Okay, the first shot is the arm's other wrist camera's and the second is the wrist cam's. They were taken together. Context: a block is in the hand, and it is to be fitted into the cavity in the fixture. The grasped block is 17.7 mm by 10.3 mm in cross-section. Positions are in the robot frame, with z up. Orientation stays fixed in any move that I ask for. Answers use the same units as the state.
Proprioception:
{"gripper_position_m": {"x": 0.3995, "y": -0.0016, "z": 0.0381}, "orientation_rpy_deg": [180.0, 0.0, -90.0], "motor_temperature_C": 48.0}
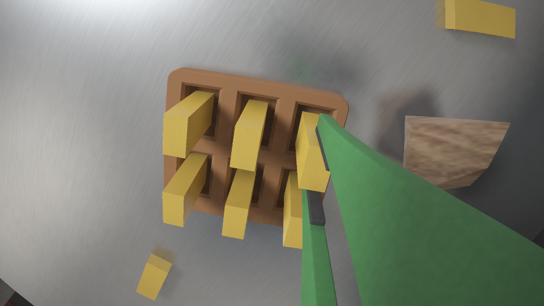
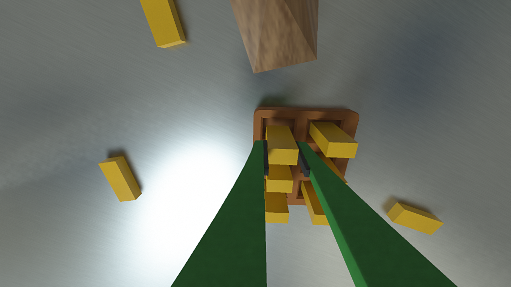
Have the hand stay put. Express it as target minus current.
{"x": 0.0000, "y": 0.0000, "z": 0.0000}

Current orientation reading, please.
[180.0, 0.0, -90.0]
